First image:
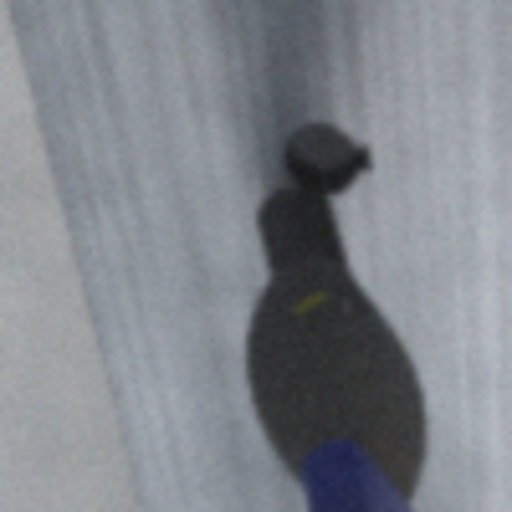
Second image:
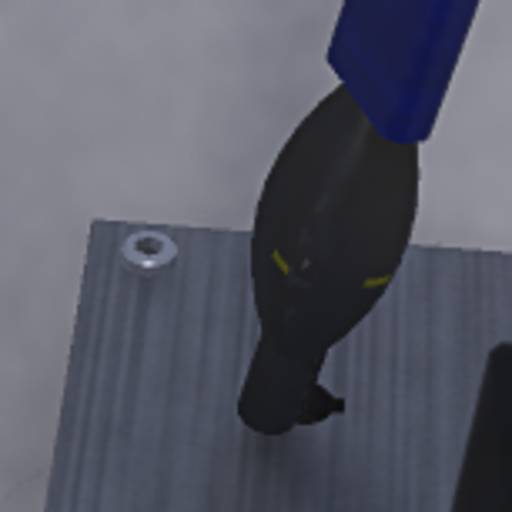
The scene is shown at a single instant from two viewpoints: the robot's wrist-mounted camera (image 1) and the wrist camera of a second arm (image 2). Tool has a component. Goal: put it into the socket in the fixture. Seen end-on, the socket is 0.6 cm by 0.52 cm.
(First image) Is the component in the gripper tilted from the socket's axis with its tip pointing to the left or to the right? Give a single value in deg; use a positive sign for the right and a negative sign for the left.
-10

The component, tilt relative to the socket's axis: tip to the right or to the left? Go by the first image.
left

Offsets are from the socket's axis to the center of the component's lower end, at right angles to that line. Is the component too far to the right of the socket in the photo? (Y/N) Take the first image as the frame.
N

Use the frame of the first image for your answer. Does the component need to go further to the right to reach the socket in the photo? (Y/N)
Y

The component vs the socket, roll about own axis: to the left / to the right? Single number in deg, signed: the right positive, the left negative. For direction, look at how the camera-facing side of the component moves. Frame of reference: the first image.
-28

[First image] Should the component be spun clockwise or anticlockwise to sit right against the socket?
clockwise

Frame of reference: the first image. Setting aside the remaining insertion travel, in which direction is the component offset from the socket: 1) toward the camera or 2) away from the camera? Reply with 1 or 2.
2

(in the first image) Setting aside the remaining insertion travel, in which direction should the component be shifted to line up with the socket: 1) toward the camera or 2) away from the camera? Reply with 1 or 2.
1

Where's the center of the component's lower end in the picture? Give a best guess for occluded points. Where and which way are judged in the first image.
(289, 218)

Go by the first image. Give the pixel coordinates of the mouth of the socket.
(322, 160)

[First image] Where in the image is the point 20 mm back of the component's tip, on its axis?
(335, 387)

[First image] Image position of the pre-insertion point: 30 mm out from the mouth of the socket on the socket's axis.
(312, 433)

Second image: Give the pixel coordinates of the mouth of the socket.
(301, 402)

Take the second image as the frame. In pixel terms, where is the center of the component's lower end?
(265, 414)

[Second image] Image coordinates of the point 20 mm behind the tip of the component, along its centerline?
(332, 223)

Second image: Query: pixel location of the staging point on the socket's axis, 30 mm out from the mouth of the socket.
(332, 98)

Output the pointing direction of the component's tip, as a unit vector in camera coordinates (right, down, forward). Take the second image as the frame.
[-0.20, 0.72, 0.66]

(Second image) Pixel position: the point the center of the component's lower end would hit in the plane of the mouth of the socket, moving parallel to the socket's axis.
(264, 427)

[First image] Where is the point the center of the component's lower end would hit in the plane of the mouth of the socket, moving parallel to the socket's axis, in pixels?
(290, 207)
